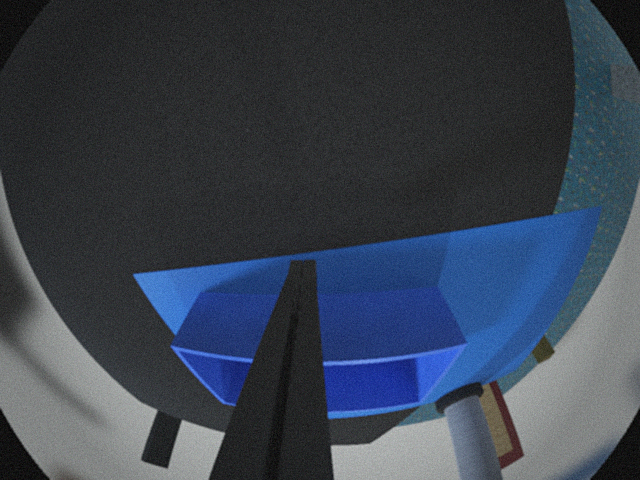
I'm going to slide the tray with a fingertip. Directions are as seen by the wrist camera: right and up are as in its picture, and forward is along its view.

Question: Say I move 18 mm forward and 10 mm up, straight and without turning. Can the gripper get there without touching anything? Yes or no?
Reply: Yes
